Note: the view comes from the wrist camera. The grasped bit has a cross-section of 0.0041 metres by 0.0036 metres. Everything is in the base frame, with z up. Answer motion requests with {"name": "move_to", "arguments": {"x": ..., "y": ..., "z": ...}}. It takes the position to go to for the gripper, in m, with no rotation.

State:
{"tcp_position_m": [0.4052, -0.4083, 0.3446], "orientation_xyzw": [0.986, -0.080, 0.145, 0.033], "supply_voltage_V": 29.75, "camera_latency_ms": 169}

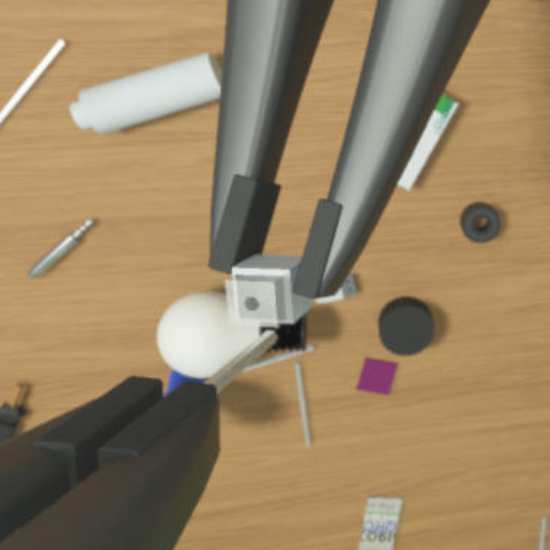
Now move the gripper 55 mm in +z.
{"name": "move_to", "arguments": {"x": 0.4052, "y": -0.4083, "z": 0.3996}}
